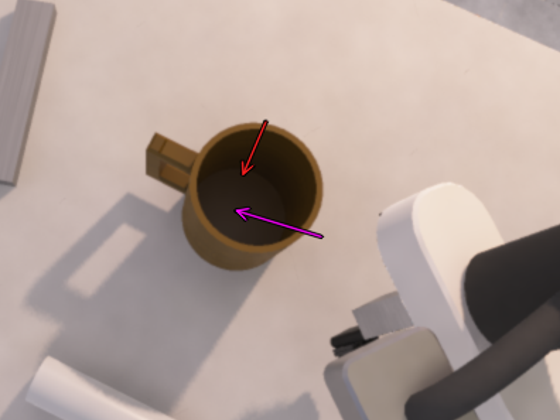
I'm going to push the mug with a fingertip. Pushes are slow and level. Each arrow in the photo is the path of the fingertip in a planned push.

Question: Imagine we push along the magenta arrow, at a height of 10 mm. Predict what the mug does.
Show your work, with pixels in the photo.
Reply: The push goes from [321, 236] to [236, 210].
In the photo, it goes mostly left.
The center of mass is at [233, 200]. Projected to the push's height, it's at [228, 209].
The push's line passes through the center of mass.
Pushing left, through the center of mass, slides it with almost no turn.
Answer: It slides along with almost no turn.
